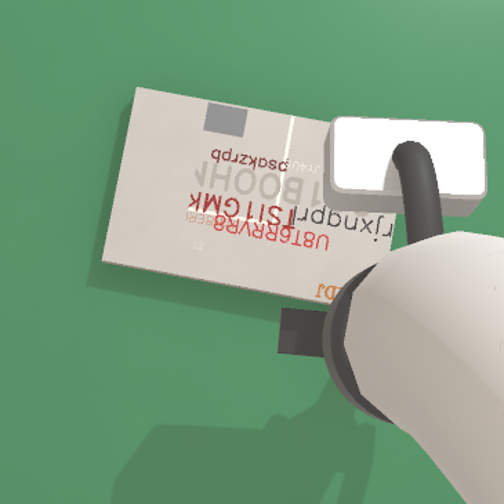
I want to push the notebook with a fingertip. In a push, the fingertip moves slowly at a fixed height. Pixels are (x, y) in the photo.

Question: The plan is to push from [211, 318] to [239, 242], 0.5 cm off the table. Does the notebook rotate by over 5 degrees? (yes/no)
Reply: no
